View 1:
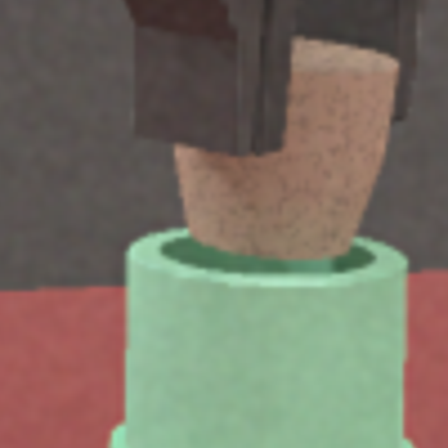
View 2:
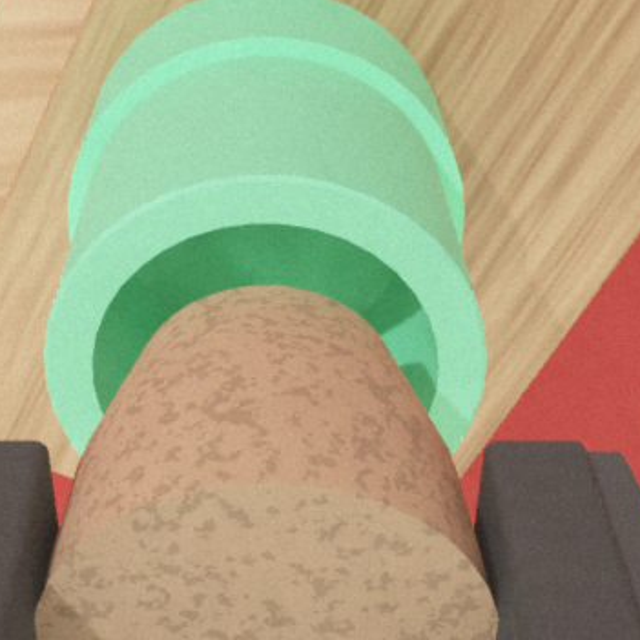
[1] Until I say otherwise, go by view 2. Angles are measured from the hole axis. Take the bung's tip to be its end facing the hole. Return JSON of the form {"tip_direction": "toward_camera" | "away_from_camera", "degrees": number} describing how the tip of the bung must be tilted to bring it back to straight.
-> {"tip_direction": "away_from_camera", "degrees": 4.2}
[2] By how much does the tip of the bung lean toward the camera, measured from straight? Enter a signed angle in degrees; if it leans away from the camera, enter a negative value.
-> 4.2°
